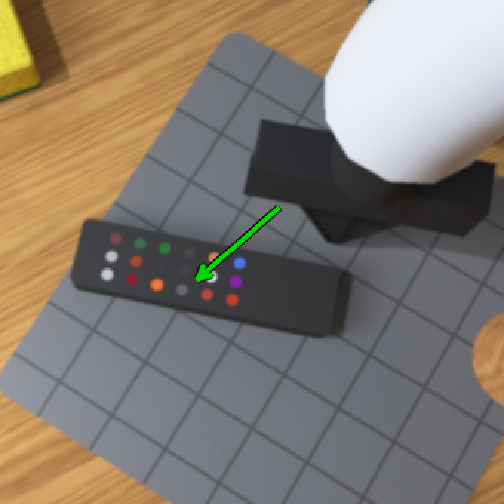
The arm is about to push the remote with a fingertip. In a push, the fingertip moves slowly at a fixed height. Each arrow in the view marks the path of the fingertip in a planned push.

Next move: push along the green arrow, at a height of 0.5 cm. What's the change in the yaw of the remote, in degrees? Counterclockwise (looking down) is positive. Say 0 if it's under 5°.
0
